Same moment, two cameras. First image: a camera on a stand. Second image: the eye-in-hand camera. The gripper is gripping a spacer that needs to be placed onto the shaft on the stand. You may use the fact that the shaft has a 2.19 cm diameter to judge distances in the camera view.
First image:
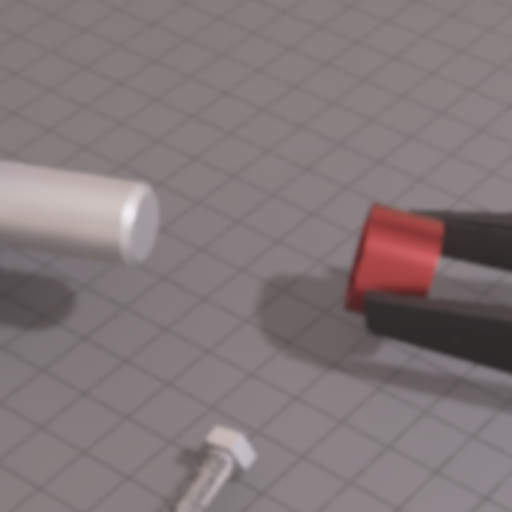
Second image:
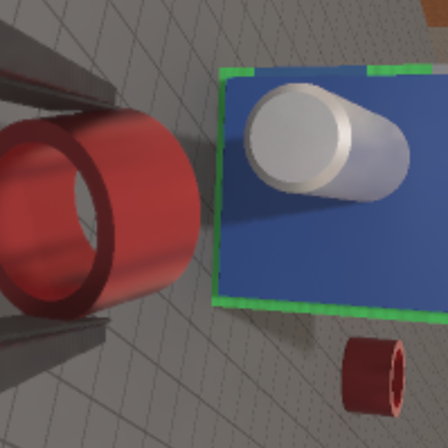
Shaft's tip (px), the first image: (145, 226)
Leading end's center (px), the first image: (358, 256)
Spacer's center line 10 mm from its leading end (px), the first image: (394, 265)
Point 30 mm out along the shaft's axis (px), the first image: (254, 244)
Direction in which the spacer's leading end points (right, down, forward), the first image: [-0.95, -0.25, -0.17]
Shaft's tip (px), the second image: (293, 136)
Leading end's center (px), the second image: (127, 201)
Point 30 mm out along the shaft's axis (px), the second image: (245, 122)
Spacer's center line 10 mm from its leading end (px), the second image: (82, 211)
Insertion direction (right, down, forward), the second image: [0.41, 0.08, 0.91]
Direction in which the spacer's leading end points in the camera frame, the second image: [0.66, -0.11, 0.74]
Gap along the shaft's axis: 52.6 mm
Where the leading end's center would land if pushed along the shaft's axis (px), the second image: (236, 208)
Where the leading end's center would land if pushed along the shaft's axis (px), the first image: (171, 226)
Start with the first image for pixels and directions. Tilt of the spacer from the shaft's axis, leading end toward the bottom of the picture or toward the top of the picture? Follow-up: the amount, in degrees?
5.7 degrees up
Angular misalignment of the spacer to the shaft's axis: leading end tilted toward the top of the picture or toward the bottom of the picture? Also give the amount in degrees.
5.7 degrees up
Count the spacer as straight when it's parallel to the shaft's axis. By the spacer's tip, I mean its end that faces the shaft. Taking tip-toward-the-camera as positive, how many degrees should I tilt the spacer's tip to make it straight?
-19.9 degrees
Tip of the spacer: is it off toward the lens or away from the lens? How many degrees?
Toward the lens, 19.9°
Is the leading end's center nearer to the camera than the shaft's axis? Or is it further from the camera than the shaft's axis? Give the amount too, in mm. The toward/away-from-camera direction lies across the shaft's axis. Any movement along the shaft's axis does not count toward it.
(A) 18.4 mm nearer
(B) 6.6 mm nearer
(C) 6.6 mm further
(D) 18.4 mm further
D
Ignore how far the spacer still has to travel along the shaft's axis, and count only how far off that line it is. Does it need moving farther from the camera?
No.
